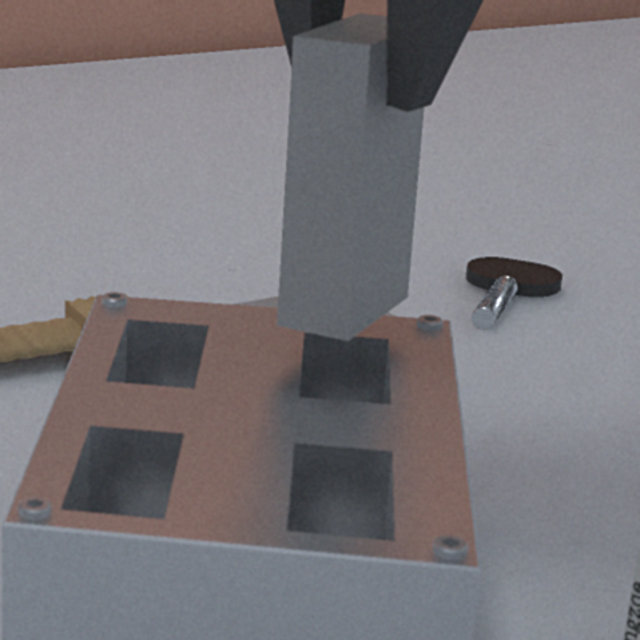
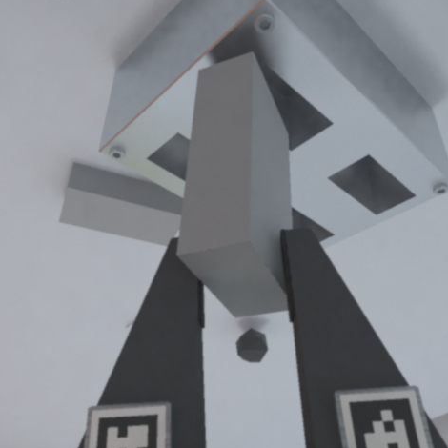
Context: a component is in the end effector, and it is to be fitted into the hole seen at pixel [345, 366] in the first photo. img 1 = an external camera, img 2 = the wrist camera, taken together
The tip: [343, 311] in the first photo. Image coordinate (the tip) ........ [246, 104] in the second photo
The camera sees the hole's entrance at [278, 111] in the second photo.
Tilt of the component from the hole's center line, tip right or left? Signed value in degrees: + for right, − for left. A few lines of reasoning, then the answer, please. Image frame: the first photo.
Tip at [343, 311]
50 mm back along its center line: [358, 109]
If it were straight, that would be at [360, 111]
The difference has a component of 2.4 px left
At about 4.39 px/mm, that's 2.4 / 4.39 = 0.5 mm
Its tail end leans asin(0.5 / 50) = 1° that way, so its tip points right
So: 1
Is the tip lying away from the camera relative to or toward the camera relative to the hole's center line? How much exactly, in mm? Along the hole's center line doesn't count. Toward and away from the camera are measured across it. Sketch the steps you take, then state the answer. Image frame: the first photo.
The first photo: tip at [343, 311], hole at [345, 366]
The second photo: tip at [246, 104], hole at [278, 111]
Let g be the gap along the axis, d the offset away from the first photo's camera, and s the offset to the right in the first photo
s ≈ -1.5 mm
In the first photo it looks 13.3 mm out along the axis: 0.92 g + 0.4 d = 13.3
In the second photo it looks -3.3 mm out along the axis: 0.68 g - 0.59 d - 0.44 s = -3.3
Solving: g = 7.7 mm, d = 15.6 mm
So: Away, 15.6 mm
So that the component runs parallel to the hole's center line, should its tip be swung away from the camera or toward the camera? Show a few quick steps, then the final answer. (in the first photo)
Tip at [343, 311]
50 mm back along its center line: [358, 109]
If it were straight, that would be at [360, 111]
The difference has a component of 1.9 px away from the camera
At about 1.11 px/mm, that's 1.9 / 1.11 = 1.7 mm
Its tail end leans asin(1.7 / 50) = 2° that way, so its tip points toward the camera
So: Away
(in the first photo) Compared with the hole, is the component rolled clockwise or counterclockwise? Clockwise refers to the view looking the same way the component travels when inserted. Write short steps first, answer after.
Across its tip, its midline runs from [309, 304] to [379, 318]
Matched to the hole, that would run from [305, 309] to [381, 314]
So it's rolled about 23° clockwise
So: Clockwise
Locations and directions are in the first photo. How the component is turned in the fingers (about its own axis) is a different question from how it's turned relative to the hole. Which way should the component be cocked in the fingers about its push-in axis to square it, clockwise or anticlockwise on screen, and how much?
clockwise, 19°
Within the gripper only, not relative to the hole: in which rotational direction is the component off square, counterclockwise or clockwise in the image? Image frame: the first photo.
Counterclockwise
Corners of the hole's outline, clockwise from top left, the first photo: [304, 332], [388, 338], [390, 404], [298, 397]
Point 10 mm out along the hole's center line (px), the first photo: [348, 327]
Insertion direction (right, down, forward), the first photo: [-0.01, 0.92, 0.39]
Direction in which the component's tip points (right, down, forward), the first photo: [0.00, 0.93, 0.36]
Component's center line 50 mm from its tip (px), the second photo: [243, 225]
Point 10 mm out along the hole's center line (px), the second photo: [280, 130]
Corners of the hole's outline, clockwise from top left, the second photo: [220, 97], [263, 62], [333, 123], [291, 151]
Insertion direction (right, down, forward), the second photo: [0.00, -0.83, 0.55]
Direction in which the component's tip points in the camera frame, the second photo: [0.04, -0.82, 0.57]
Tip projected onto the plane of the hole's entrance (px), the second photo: [246, 88]
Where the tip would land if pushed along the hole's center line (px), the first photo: [341, 341]
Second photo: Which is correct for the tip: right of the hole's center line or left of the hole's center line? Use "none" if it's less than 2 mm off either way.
Left
